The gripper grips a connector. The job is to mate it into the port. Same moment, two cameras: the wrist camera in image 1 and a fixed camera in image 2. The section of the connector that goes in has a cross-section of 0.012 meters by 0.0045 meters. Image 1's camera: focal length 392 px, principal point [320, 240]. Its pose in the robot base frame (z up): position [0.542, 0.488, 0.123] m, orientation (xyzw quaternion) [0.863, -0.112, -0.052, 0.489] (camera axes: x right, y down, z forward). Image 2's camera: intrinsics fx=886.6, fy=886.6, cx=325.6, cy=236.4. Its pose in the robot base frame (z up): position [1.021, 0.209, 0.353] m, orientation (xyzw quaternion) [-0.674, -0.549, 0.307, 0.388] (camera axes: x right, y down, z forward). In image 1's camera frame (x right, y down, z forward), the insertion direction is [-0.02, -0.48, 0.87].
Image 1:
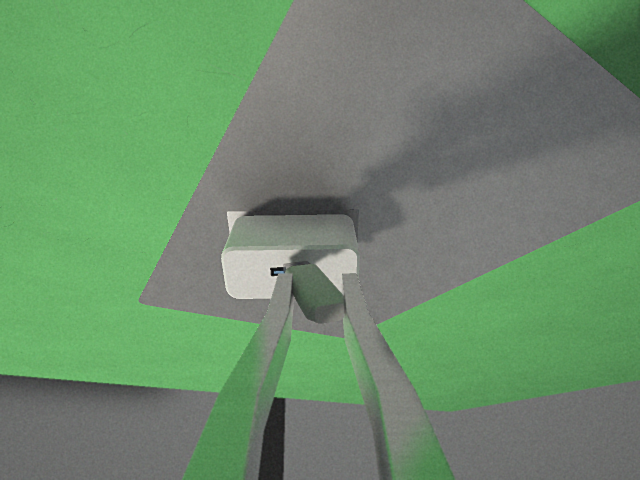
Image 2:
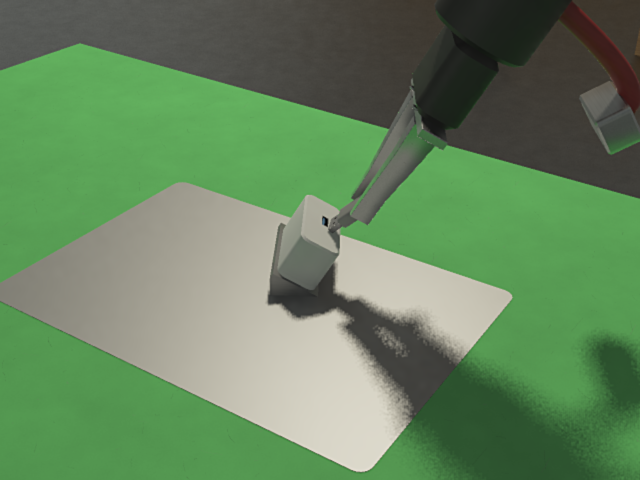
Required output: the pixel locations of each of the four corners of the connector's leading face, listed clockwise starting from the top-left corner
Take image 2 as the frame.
[330, 218], [335, 222], [332, 233], [327, 229]
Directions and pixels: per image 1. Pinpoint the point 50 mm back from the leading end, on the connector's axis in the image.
[327, 310]
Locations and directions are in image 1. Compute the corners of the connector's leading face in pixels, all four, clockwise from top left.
[283, 263], [307, 260], [308, 269], [283, 272]
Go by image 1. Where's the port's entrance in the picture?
[283, 271]
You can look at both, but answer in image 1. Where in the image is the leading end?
[295, 266]
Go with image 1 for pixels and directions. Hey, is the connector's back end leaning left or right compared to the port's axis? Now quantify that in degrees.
right, 14 degrees
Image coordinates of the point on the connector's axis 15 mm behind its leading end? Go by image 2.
[345, 216]
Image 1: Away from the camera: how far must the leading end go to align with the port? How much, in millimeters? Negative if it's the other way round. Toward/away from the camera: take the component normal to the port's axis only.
+5.0
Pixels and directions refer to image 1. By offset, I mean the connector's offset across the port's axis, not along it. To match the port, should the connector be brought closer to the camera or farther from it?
Farther
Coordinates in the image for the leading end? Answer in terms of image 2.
[331, 226]
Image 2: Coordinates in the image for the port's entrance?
[325, 221]
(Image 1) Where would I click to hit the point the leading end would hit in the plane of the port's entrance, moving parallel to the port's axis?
[296, 264]
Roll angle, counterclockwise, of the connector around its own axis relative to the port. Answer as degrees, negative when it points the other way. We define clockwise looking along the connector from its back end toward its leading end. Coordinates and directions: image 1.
-1
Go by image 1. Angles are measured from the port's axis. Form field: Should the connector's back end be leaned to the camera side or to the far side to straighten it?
The back end should be leaned 16° to the far side.
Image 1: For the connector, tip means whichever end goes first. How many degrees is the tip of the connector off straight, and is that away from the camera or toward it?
16°, away from the camera
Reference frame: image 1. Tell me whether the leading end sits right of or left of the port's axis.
right
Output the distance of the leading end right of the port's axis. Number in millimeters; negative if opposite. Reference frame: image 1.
+5.6
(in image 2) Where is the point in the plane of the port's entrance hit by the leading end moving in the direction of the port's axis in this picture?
[330, 228]
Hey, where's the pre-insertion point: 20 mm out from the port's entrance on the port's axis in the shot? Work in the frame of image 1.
[280, 297]
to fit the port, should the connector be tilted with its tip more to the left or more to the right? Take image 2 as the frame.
right
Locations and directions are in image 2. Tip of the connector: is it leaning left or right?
Left.
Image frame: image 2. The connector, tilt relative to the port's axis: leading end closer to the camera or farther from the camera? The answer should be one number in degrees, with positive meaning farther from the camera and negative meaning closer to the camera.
+12
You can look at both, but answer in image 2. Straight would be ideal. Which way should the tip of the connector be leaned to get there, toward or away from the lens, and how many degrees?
Toward the lens, 12°
